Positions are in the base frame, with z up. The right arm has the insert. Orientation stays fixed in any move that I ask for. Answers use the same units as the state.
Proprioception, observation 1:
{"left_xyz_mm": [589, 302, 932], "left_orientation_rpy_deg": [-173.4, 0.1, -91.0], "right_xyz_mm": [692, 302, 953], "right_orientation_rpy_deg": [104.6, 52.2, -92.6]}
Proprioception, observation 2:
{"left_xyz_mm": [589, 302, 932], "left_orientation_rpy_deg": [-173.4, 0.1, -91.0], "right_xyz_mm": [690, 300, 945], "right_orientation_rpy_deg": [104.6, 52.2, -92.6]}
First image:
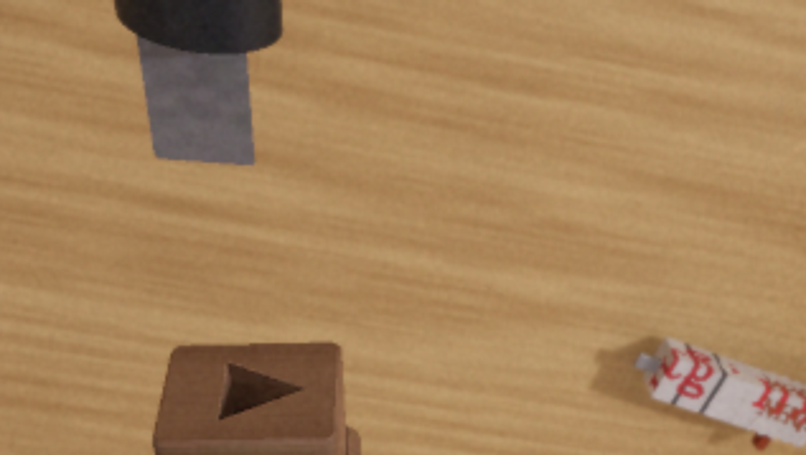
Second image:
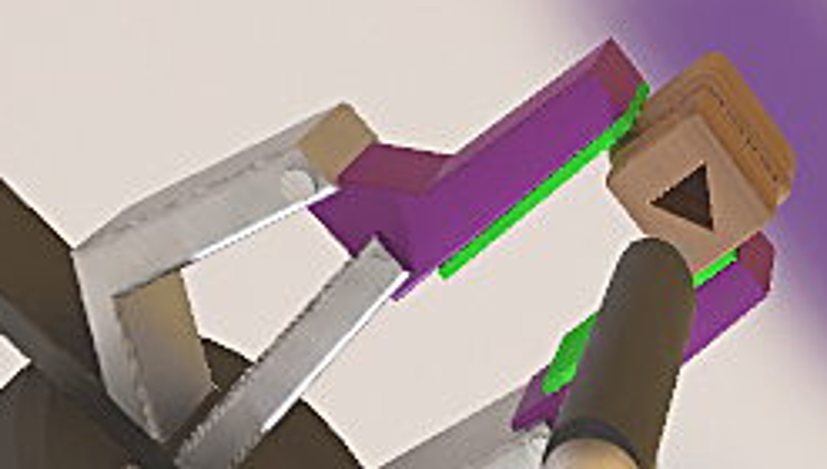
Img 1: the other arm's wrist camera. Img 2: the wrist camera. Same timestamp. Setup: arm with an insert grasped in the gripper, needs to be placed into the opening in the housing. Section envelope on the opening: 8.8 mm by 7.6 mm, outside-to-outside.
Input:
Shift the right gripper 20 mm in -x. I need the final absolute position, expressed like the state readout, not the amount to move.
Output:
[670, 300, 945]
